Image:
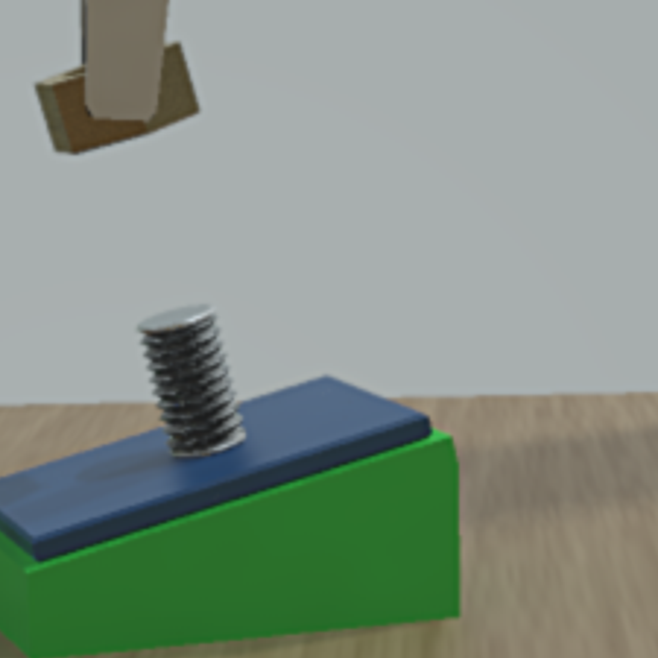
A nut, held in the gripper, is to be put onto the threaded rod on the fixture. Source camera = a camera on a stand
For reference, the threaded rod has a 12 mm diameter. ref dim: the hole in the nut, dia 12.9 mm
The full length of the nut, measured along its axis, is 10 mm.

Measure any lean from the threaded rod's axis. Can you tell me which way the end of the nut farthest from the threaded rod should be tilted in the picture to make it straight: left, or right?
Right
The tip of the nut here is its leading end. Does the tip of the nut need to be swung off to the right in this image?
No.
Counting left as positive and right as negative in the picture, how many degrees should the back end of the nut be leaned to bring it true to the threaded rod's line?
-3°
